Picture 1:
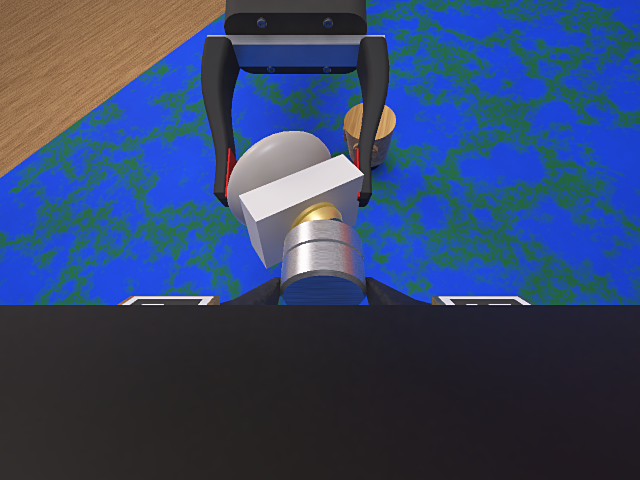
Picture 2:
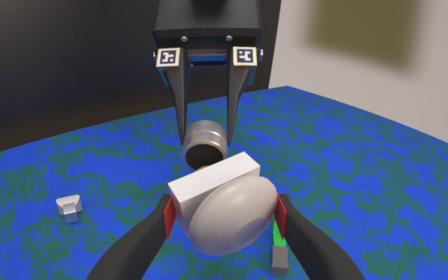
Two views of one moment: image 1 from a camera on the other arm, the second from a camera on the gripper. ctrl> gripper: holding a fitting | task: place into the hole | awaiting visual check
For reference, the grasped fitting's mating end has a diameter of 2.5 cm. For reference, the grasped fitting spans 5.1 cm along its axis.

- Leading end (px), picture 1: [323, 236]
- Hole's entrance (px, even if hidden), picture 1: [322, 245]
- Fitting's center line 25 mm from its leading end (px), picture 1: [295, 201]
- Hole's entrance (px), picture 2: [204, 158]
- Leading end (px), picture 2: [203, 178]
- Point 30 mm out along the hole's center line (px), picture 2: [201, 193]
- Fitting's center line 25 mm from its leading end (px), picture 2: [223, 203]
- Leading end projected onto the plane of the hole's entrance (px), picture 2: [204, 166]
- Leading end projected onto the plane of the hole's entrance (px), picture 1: [323, 256]

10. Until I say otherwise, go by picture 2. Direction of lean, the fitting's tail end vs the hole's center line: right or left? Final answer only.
Right

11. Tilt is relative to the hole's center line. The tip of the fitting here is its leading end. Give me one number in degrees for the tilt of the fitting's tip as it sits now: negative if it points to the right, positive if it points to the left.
+31°

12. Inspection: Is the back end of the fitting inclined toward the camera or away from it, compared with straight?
The back end is inclined 8° toward the camera.

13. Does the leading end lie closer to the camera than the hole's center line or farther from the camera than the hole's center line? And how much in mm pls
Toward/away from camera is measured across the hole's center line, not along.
7.7 mm farther

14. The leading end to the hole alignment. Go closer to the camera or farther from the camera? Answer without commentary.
Closer

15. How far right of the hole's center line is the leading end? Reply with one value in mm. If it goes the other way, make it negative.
0.5
